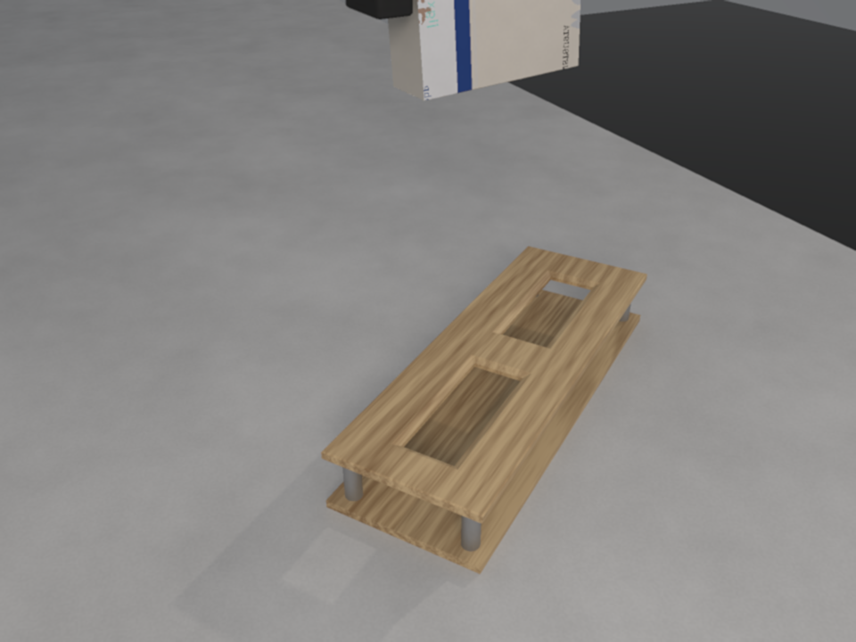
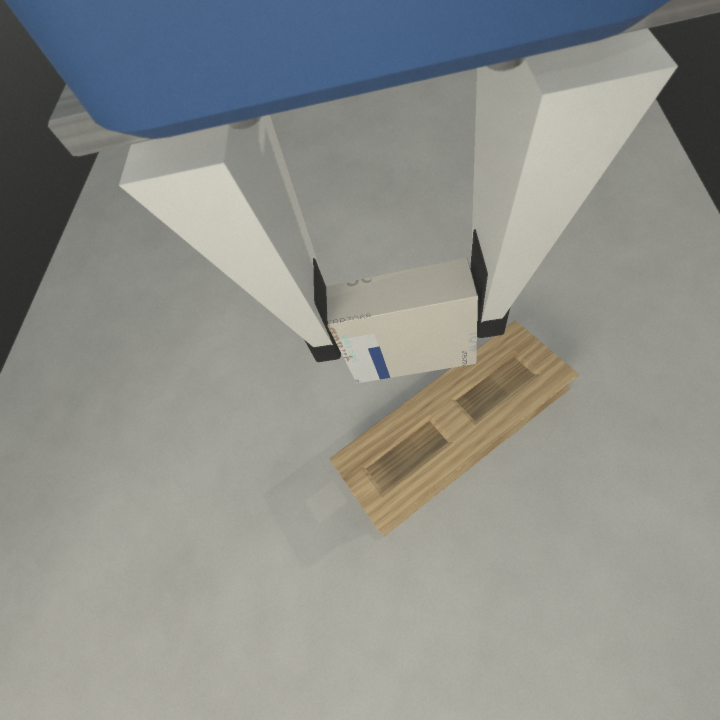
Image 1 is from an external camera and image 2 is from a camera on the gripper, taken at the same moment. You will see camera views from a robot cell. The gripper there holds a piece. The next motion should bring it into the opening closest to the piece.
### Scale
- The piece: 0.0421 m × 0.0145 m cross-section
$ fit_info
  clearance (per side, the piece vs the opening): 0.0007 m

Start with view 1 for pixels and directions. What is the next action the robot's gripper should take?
Swing the piece's upper end 3° right, pivoting on its leading end. Turn it 31° counterclockwise, as seen from its upper end. Move the piece 2.9 mm left and 13.4 mm towards the camera. Then guide it straight in.
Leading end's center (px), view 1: (487, 76)
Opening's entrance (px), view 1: (465, 406)
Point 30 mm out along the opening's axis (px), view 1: (467, 315)
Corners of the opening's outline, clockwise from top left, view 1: (474, 359), (522, 374), (454, 462), (401, 442)
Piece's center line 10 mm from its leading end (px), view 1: (486, 32)
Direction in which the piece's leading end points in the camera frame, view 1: [0.07, 0.85, 0.53]
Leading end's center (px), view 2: (412, 356)
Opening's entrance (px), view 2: (406, 454)
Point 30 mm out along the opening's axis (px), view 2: (402, 436)
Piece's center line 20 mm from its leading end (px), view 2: (405, 324)
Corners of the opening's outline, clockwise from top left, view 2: (365, 467), (429, 419), (448, 441), (383, 491)
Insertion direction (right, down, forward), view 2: [0.17, 0.46, 0.87]
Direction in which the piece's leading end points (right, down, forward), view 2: [0.22, 0.48, 0.85]
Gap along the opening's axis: 87.7 mm
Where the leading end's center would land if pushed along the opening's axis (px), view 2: (422, 434)
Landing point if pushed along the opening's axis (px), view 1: (476, 378)
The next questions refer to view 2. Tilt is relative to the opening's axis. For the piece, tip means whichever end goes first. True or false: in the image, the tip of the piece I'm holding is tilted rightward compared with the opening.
True
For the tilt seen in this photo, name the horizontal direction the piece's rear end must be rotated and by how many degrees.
Right, 3°
